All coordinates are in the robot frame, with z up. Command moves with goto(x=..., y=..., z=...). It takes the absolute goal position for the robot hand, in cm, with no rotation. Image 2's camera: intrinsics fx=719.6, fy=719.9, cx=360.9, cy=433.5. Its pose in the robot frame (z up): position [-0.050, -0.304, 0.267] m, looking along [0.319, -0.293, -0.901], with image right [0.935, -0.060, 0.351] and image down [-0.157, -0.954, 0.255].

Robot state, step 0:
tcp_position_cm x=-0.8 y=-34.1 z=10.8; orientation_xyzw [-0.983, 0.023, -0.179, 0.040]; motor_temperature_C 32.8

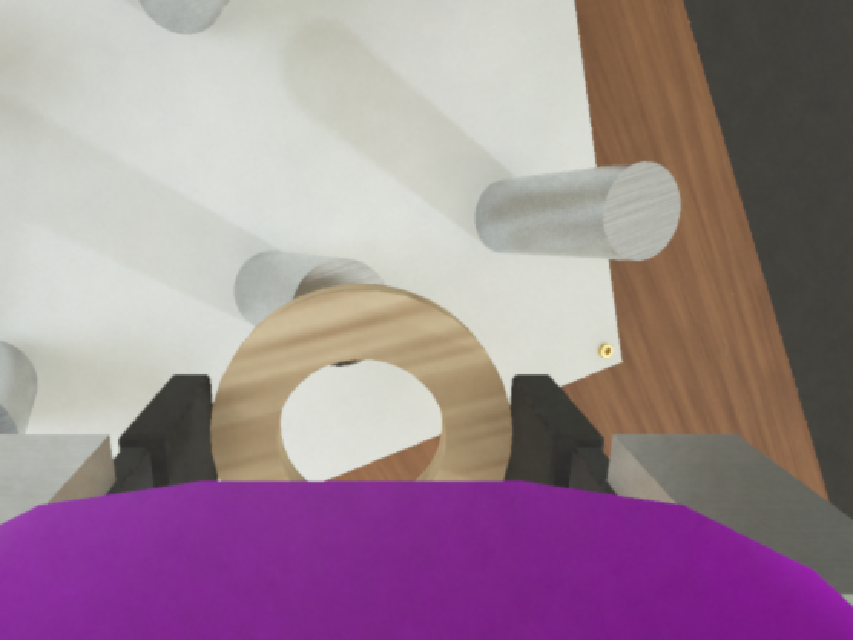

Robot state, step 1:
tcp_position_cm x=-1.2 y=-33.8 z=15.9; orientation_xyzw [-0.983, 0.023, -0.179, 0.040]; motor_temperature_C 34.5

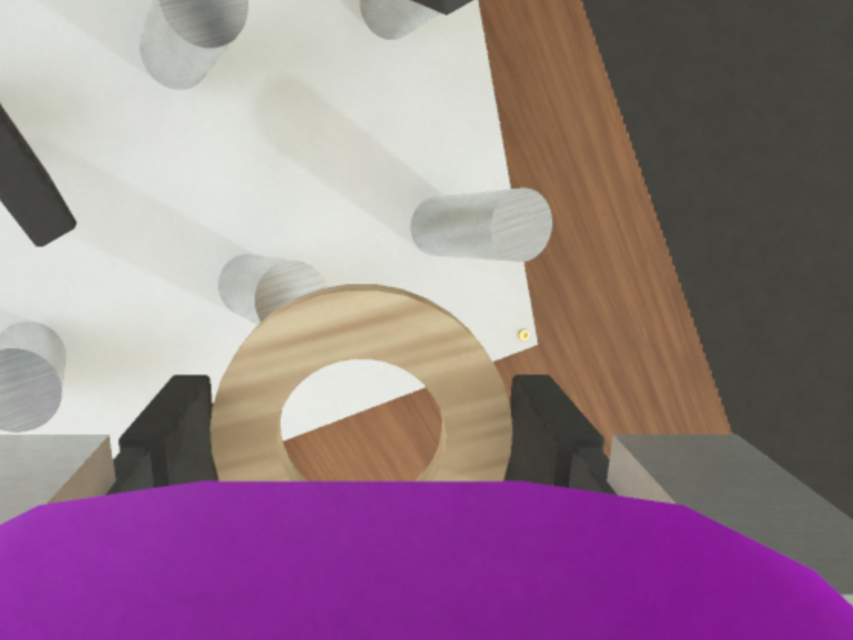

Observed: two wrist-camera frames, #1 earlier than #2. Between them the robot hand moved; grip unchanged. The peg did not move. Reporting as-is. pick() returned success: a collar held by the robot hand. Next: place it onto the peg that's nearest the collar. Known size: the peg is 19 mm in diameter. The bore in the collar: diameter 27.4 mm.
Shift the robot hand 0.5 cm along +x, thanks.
goto(x=-0.7, y=-33.8, z=15.9)
